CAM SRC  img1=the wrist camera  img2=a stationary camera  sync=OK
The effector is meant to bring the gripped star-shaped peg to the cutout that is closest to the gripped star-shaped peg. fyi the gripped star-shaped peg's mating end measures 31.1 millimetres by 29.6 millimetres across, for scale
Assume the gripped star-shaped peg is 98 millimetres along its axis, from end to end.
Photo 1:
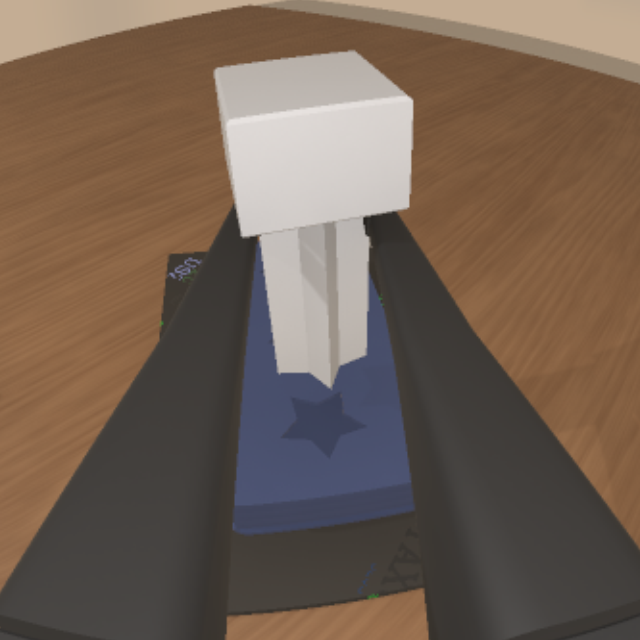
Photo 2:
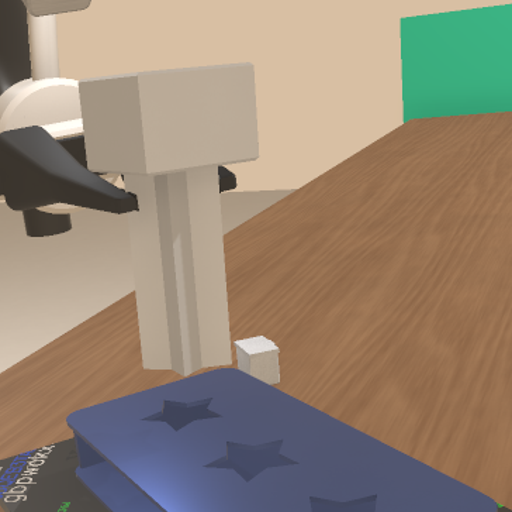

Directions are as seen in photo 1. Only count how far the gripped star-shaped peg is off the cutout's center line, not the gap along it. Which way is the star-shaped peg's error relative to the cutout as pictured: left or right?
Left
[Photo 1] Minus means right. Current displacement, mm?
1.1 mm
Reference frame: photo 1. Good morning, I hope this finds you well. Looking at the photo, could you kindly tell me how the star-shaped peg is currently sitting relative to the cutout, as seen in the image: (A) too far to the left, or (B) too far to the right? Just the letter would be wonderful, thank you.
A
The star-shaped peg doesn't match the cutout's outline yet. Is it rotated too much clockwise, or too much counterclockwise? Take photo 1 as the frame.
It's rotated too much counterclockwise.
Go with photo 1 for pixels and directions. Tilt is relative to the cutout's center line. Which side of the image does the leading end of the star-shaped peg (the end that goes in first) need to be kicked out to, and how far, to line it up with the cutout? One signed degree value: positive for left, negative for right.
2°
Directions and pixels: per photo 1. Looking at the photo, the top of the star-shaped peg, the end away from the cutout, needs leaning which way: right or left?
right
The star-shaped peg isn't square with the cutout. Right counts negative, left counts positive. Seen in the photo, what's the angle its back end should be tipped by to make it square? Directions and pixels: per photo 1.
-2°
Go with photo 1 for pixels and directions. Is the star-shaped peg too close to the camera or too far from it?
Too far
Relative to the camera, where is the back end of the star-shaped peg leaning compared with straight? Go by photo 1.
Toward the camera
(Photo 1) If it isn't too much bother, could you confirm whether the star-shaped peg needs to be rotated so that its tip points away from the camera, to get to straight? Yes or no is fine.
No
